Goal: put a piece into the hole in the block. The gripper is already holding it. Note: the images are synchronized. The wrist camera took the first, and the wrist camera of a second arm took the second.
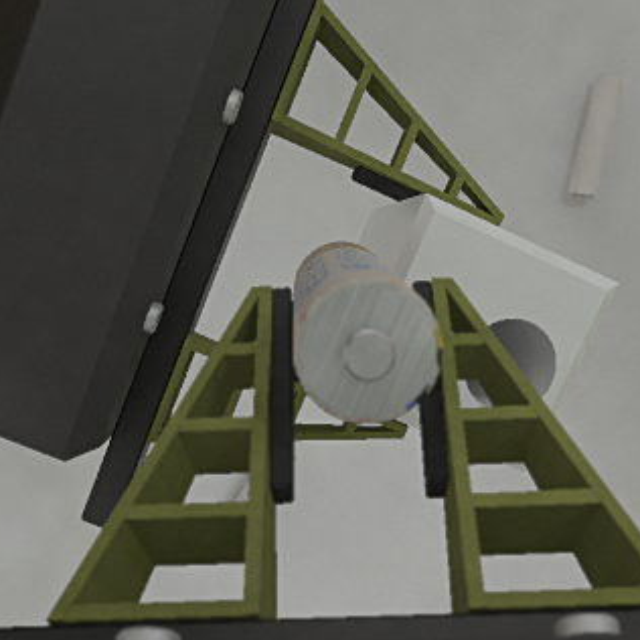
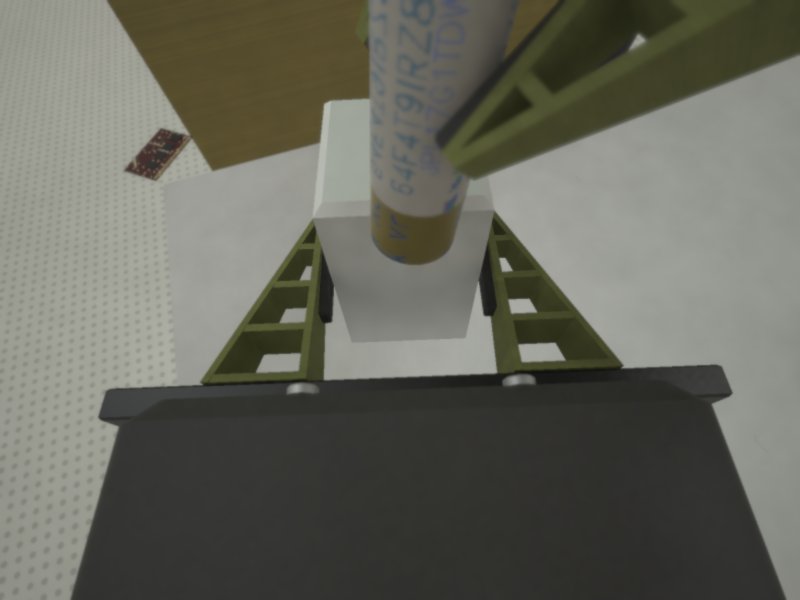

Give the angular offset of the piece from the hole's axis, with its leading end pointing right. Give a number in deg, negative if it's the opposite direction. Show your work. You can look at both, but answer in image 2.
Leading end at (412, 231)
30 mm back along its center line: (435, 57)
If it were straight, that would be at (409, 53)
The difference has a component of 26.0 px right
At about 9.17 px/mm, that's 26.0 / 9.17 = 2.8 mm
Its tail end leans asin(2.8 / 30) = 5° that way, so its leading end points left
Answer: -5
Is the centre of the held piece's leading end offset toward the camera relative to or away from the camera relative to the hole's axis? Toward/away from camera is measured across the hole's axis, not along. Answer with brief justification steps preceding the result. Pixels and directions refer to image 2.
Image 2: leading end at (412, 231), hole at (408, 123)
Image 1: leading end at (340, 289), hole at (510, 366)
Let g be the gap along the axis, d the offset away from image 2's camera, and s the offset to the right in image 2
s ≈ 0.4 mm
In image 2 it looks -17.0 mm out along the axis: 0.8 g + 0.59 d = -17.0
In image 1 it looks -27.8 mm out along the axis: 0.33 g + 0.94 d - 0.03 s = -27.8
Solving: g = 0.7 mm, d = -29.8 mm
Answer: toward
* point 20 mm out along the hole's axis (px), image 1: (555, 385)
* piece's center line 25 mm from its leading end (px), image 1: (351, 314)
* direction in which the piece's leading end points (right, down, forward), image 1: [-0.03, -0.33, 0.94]
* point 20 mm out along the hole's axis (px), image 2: (405, 20)
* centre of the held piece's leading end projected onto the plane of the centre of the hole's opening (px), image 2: (412, 234)
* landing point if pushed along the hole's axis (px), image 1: (340, 289)
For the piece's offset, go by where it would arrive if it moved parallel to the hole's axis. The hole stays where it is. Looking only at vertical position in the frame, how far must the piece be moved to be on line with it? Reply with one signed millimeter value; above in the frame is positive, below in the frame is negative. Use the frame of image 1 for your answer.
-12.0 mm
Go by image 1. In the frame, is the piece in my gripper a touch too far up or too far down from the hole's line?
up
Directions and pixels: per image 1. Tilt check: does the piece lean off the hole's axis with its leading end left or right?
right
